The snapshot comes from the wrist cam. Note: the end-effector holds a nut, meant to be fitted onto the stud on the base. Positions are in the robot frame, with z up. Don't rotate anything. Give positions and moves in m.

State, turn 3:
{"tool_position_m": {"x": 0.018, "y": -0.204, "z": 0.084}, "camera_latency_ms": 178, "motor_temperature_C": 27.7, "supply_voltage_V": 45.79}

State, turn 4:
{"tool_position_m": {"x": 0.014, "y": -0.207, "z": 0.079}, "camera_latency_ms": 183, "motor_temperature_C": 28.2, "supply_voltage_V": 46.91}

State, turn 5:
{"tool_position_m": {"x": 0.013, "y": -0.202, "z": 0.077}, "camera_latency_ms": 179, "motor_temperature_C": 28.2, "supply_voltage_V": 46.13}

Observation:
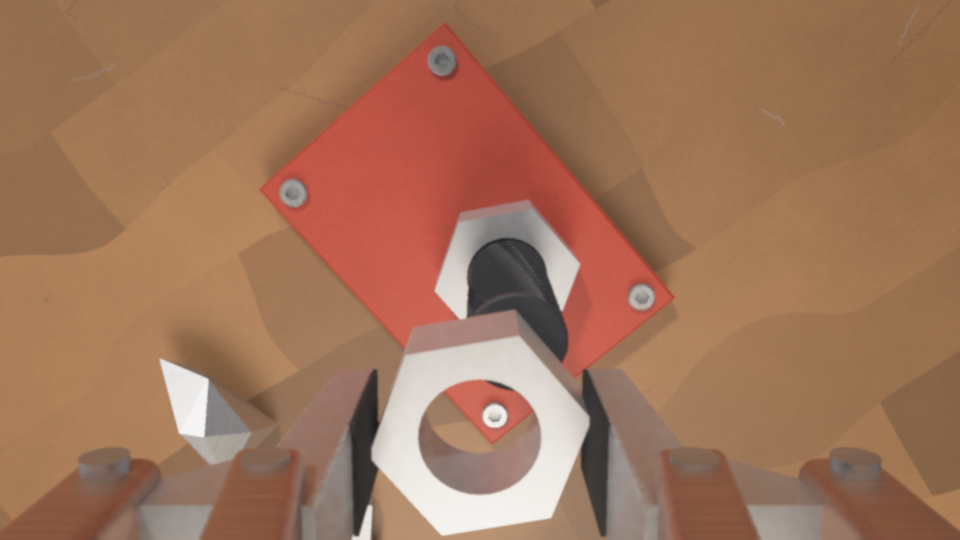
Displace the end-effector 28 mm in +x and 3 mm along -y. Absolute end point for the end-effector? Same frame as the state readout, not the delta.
{"x": 0.041, "y": -0.205, "z": 0.077}
